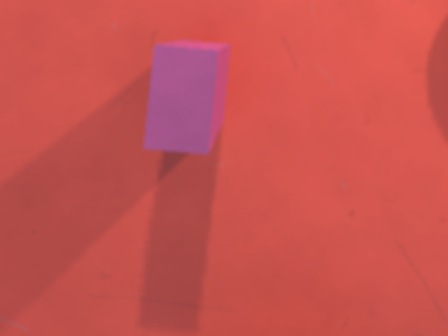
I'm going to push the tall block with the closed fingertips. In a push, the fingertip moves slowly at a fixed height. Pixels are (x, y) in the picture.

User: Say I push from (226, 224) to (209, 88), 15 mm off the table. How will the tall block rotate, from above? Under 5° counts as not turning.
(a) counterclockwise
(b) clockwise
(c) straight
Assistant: a
